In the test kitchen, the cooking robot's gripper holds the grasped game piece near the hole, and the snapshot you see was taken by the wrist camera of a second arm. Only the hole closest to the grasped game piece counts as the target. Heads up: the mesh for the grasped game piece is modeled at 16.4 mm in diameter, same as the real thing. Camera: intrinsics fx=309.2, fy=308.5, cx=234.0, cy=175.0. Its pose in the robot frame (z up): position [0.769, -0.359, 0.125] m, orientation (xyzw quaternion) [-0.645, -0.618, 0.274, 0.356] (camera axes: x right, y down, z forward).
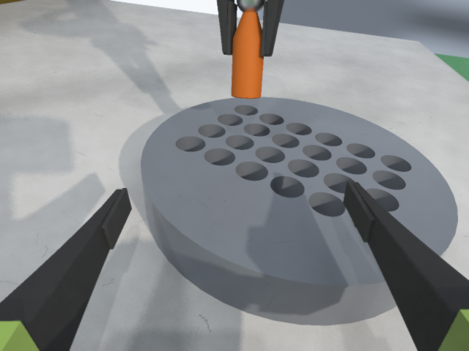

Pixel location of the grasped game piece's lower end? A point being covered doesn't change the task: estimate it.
(246, 96)
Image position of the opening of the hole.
(239, 142)
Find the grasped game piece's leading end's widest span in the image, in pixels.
28 px
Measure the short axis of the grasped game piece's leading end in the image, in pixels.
4 px
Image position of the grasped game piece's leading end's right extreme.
(260, 97)
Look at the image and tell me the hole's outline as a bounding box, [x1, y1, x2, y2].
[225, 134, 253, 149]
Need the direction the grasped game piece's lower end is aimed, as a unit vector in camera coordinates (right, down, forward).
[-0.04, 0.93, 0.37]
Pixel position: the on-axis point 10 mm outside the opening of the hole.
(241, 127)
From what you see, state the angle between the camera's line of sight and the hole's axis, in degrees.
60 deg
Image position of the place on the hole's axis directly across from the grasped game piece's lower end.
(245, 95)
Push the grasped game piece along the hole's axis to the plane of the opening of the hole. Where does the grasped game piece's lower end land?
(240, 143)
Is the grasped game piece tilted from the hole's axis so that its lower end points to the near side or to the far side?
near side
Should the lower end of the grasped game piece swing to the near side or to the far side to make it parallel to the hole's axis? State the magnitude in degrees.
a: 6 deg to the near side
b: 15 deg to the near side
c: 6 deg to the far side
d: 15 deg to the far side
d
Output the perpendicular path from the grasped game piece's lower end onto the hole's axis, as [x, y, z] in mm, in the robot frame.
[-1.9, -0.3, 0.0]
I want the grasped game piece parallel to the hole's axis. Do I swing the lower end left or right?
left
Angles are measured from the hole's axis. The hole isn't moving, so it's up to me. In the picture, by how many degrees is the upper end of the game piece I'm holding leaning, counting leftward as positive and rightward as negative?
4°
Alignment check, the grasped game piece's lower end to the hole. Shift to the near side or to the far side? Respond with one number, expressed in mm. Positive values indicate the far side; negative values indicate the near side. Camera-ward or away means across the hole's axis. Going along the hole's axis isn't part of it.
+1.8
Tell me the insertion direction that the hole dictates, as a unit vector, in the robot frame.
[0.00, 0.00, -1.00]
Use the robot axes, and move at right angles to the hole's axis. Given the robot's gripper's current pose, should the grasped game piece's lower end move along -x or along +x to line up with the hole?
-x
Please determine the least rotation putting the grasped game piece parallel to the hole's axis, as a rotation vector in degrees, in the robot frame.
[-1, 15, 0]
